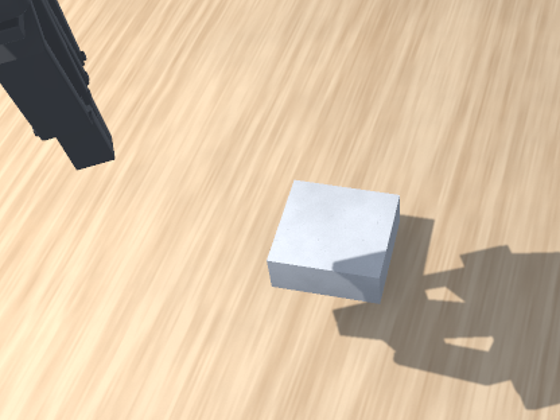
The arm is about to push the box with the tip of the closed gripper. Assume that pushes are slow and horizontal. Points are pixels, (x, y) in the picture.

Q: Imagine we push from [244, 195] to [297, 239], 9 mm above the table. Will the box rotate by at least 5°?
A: Yes.
